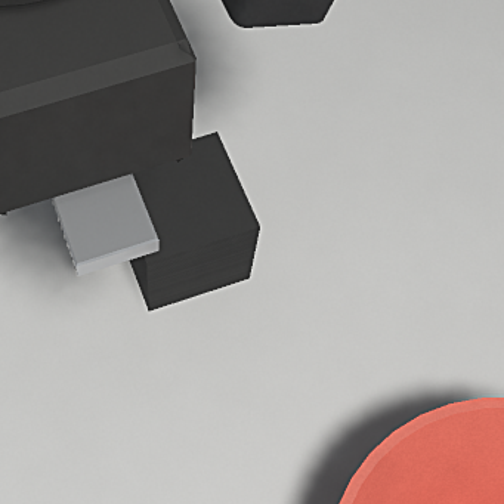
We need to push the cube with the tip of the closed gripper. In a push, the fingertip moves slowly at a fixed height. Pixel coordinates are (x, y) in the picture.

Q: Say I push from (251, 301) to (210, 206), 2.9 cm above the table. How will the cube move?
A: It slides, and turns counterclockwise by about 25° (seen from above).
